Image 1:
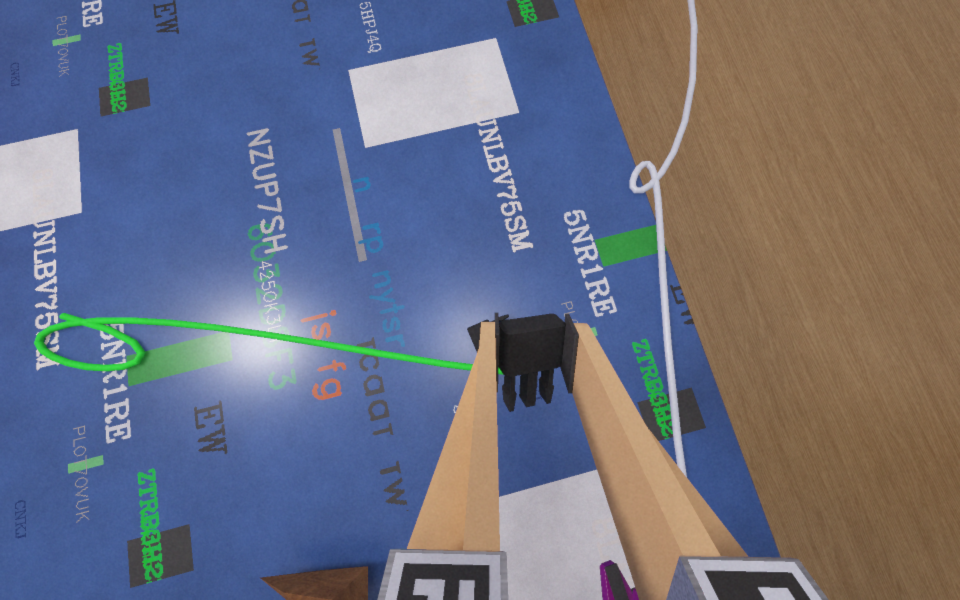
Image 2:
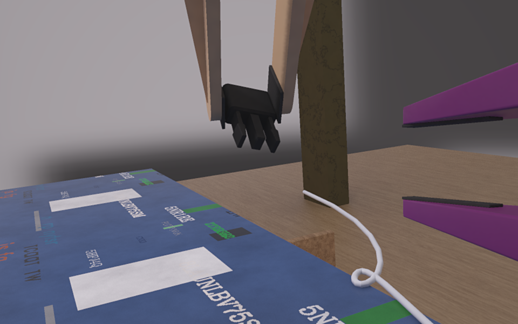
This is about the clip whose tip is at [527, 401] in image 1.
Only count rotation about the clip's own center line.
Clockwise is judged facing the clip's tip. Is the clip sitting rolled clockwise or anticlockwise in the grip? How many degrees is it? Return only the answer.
19 degrees clockwise

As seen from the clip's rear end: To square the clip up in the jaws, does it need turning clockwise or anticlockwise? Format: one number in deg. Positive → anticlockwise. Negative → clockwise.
-19

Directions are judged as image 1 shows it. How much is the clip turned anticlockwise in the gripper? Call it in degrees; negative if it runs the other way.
19

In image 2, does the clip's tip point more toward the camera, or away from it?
toward

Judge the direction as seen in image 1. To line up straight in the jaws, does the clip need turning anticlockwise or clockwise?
clockwise
